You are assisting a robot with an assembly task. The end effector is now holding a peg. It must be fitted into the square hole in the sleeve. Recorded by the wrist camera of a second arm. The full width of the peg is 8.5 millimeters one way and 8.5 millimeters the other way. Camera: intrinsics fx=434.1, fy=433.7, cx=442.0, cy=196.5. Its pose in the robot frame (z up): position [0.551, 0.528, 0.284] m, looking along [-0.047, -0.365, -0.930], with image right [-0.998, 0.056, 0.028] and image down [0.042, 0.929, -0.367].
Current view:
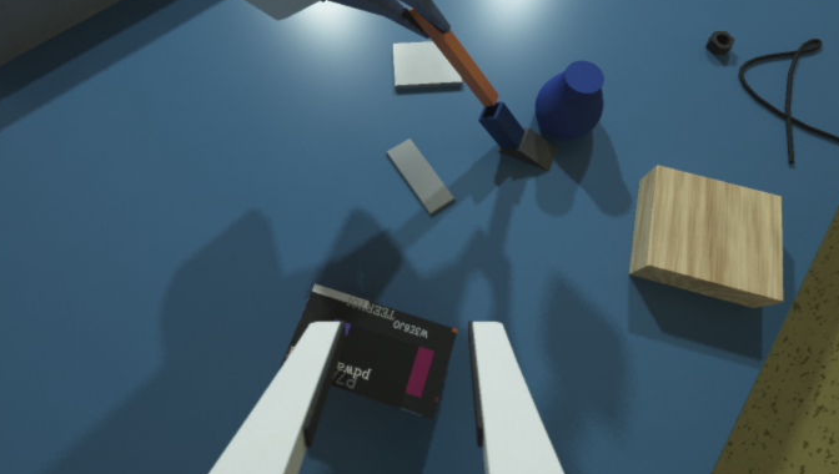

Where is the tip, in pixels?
[492, 101]

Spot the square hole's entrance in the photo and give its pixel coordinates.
[490, 110]

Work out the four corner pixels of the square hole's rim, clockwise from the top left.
[487, 105], [498, 104], [493, 116], [481, 117]

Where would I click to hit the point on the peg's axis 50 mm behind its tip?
[448, 44]

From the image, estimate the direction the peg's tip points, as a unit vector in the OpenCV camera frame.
[0.58, 0.52, 0.63]

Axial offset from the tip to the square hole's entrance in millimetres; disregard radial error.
1 mm

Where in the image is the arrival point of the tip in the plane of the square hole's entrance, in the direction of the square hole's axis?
[493, 102]

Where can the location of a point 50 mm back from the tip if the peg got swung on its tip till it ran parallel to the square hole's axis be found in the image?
[448, 44]

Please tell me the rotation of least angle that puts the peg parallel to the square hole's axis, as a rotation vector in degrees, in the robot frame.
[0, 0, 0]

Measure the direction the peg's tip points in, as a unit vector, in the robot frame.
[-0.58, 0.29, -0.76]

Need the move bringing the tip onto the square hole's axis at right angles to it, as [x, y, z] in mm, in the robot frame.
[2.5, 6.4, 0.5]

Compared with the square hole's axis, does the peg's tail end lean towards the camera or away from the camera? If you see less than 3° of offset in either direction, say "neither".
neither

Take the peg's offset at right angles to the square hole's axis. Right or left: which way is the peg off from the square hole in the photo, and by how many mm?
Right, 5 mm

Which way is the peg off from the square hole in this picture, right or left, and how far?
Right, 5 mm

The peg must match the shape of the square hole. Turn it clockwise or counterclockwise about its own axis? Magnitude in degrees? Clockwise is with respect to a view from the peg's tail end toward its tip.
Unclear from this view: somewhere between 31° clockwise and 8° counterclockwise. I'd look again from closer, or from another side.

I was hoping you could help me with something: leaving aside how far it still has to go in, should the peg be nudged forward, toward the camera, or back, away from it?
forward
